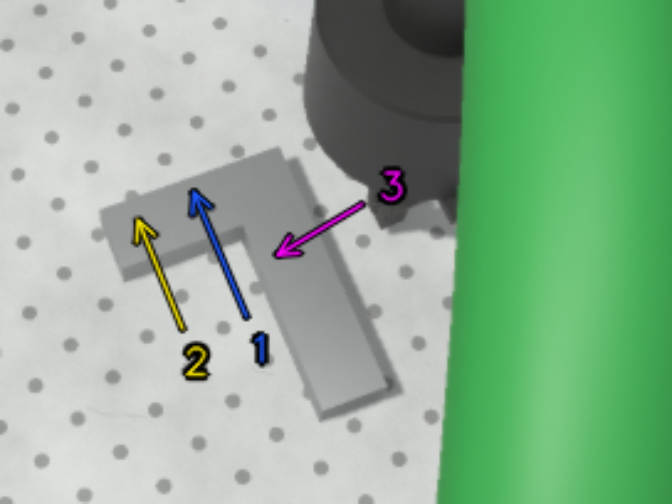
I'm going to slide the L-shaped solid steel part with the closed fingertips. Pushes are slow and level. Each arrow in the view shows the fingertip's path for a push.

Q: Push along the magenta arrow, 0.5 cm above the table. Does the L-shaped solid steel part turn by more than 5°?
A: No.
